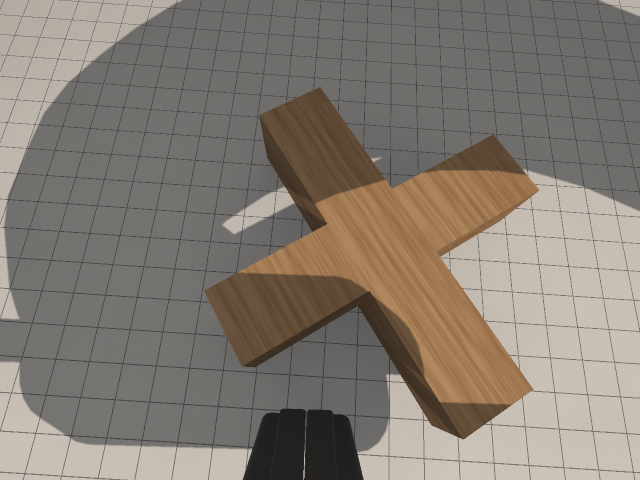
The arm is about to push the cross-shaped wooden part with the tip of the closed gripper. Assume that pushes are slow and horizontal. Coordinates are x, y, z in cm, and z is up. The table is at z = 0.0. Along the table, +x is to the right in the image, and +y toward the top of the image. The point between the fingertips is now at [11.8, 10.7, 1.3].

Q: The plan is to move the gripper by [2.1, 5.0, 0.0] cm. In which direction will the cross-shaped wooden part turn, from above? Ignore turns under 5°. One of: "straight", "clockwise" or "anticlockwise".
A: straight

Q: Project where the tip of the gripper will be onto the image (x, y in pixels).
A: [378, 250]

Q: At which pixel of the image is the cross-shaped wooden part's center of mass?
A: [374, 250]

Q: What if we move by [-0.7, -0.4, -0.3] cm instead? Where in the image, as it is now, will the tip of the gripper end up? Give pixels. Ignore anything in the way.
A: [278, 458]

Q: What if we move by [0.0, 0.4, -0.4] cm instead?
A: [305, 419]

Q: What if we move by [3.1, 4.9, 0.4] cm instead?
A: [418, 248]
